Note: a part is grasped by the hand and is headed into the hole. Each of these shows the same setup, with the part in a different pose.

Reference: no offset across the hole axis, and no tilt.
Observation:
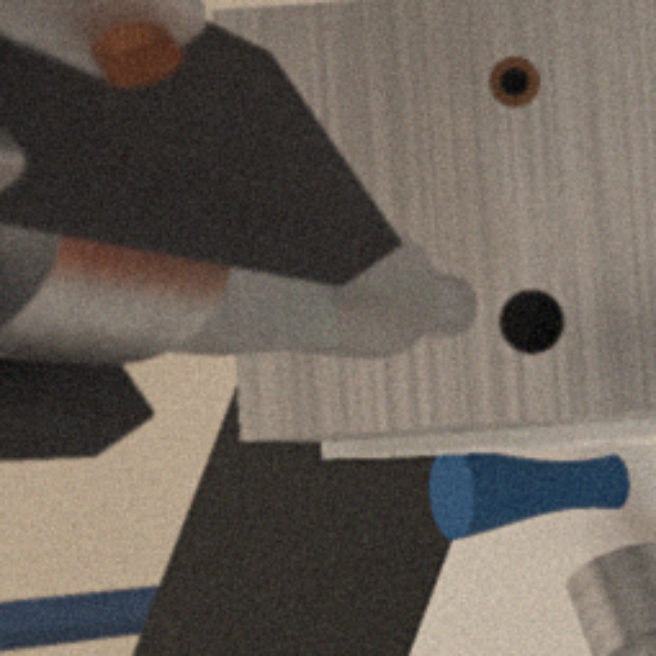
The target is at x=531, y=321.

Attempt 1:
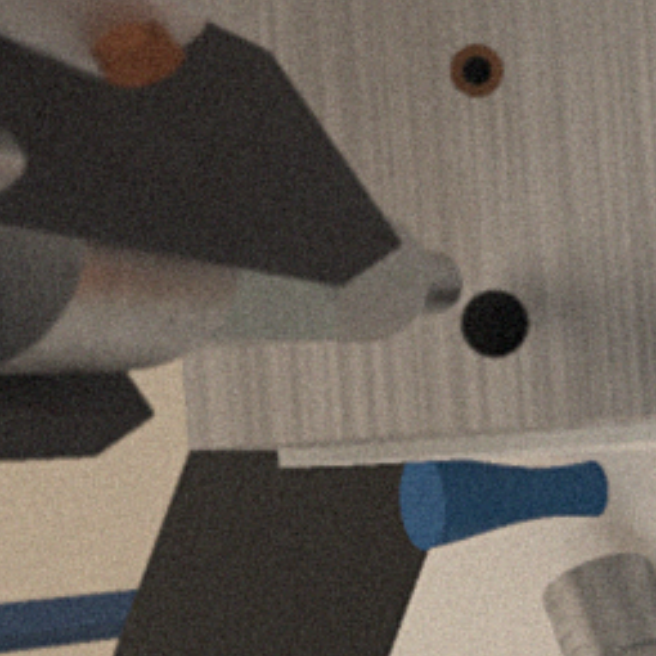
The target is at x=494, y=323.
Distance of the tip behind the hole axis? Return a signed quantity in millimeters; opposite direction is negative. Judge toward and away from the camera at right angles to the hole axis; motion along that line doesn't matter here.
2.6
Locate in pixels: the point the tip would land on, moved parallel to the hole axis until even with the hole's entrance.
x=481, y=293

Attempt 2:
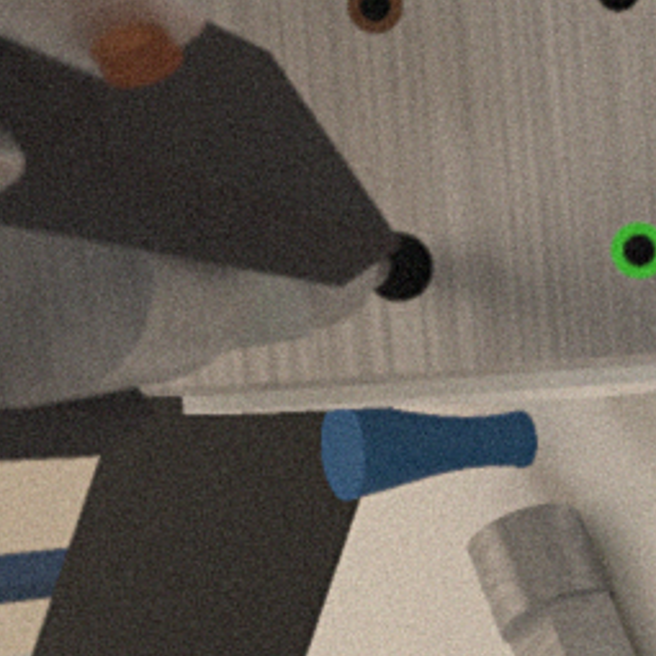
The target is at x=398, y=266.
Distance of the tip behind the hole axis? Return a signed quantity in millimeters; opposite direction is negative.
0.0
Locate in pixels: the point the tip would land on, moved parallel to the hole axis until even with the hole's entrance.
x=398, y=267

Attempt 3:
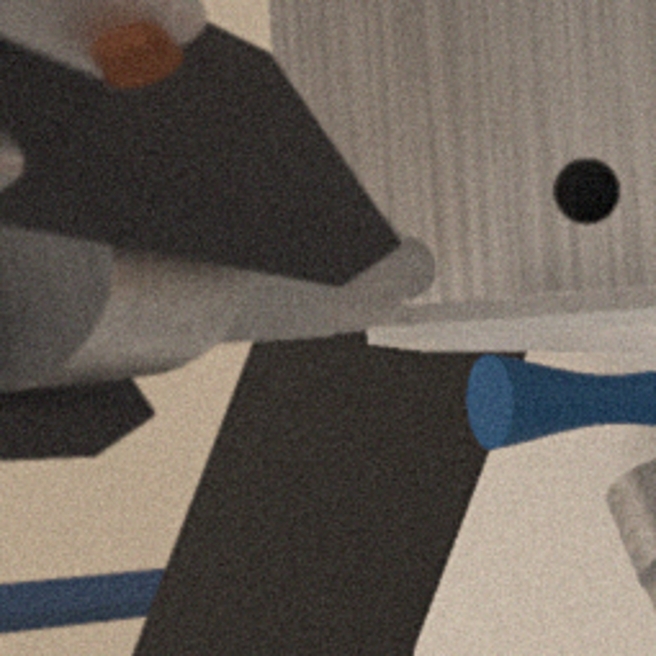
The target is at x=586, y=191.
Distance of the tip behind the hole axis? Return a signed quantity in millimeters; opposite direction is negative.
10.7
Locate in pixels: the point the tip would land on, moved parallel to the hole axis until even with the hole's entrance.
x=480, y=284
